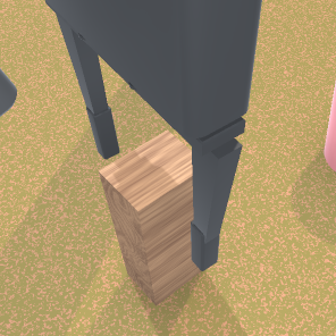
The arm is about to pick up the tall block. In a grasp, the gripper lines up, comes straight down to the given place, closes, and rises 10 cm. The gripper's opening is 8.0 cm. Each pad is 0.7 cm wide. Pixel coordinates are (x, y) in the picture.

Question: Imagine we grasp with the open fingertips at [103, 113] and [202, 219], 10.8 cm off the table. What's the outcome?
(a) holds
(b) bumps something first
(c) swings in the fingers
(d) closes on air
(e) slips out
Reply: d
